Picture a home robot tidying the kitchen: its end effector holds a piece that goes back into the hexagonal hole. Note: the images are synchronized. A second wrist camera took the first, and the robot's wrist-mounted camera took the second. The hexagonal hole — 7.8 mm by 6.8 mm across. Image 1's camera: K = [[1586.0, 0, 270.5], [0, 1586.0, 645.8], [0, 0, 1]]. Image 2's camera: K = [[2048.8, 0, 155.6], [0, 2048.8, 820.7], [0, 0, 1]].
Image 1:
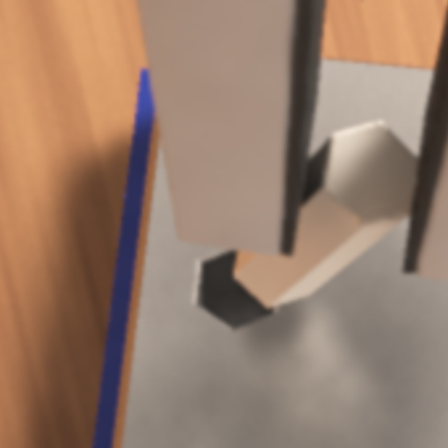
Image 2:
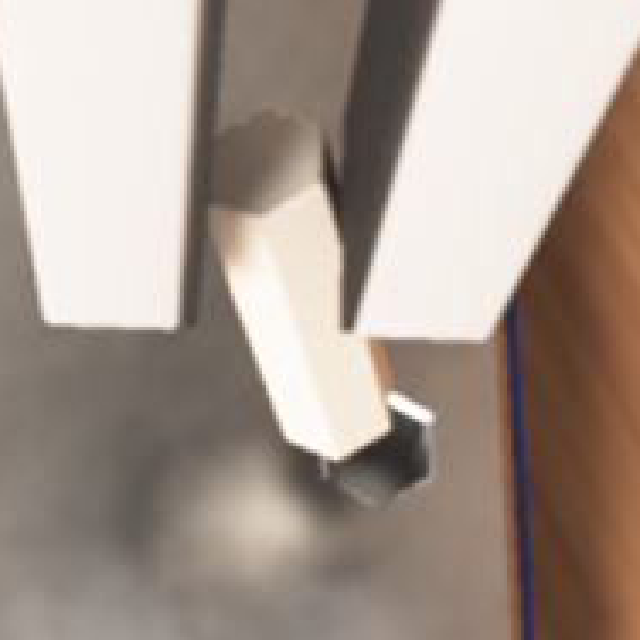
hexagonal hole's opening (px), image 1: (237, 285)
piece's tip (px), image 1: (274, 264)
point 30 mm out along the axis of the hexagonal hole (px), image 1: (237, 97)
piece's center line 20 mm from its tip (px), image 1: (350, 193)
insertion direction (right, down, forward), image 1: [-0.02, 0.20, 0.98]
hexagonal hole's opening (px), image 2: (377, 447)
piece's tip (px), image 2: (339, 409)
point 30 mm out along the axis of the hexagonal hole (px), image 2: (450, 227)
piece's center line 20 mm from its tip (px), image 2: (279, 217)
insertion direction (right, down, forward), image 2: [-0.02, 0.20, 0.98]
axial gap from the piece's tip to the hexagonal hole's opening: 6 mm
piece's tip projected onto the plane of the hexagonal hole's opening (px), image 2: (330, 442)
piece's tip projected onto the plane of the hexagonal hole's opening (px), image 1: (273, 292)
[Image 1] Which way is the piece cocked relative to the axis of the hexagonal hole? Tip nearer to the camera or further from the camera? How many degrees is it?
further, 10.4°
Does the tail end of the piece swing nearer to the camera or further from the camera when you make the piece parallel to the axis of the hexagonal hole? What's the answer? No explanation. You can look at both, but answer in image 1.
further
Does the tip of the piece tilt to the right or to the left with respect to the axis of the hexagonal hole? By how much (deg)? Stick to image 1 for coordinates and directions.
left, 14.4°
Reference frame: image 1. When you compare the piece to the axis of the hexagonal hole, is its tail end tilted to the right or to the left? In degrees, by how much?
right, 14.4°
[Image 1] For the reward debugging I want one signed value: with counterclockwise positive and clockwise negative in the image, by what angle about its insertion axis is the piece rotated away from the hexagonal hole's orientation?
-2.7°
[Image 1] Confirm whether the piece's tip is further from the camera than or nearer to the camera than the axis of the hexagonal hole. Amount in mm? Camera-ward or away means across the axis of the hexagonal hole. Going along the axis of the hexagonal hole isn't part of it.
nearer, 1 mm
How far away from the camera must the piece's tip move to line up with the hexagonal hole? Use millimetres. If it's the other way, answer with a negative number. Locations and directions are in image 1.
1
